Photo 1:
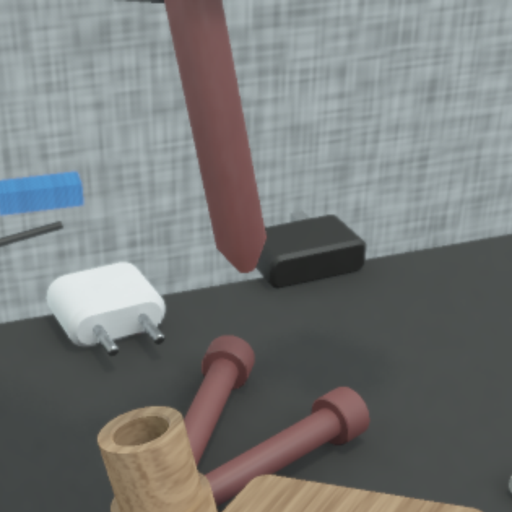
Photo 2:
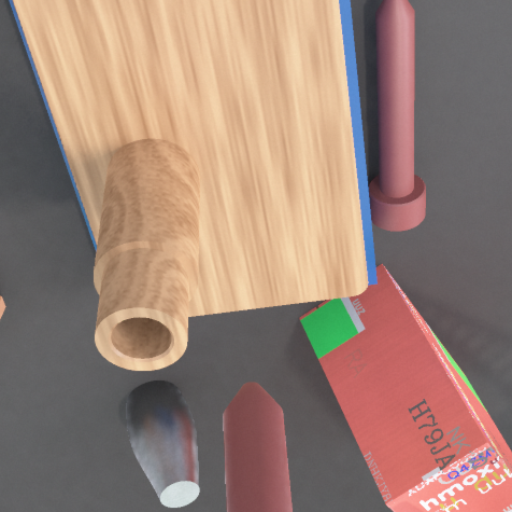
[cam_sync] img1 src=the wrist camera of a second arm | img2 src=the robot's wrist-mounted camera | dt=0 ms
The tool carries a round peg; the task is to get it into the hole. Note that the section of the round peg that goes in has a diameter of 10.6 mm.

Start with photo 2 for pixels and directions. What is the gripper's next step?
Move the round peg 22 mm to the left and 22 mm away from the viewer. Then push it straight in.
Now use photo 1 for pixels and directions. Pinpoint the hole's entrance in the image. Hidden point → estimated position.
(140, 429)
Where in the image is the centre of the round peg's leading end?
(246, 269)
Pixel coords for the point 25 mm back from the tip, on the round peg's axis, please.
(223, 154)
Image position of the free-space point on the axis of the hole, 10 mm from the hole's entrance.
(128, 390)
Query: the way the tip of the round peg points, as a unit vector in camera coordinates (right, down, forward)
[0.21, 0.86, 0.47]
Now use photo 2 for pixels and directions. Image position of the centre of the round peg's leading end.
(251, 388)
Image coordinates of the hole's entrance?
(141, 340)
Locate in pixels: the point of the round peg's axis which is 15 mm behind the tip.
(255, 456)
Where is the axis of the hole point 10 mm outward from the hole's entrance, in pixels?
(138, 375)
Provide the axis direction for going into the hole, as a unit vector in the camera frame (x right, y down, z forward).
[-0.03, -0.68, 0.74]
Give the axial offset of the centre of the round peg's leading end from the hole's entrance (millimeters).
32 mm
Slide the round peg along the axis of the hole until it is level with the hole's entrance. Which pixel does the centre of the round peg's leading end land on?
(247, 266)
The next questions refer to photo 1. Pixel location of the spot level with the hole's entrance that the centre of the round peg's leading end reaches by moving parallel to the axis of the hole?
(276, 401)
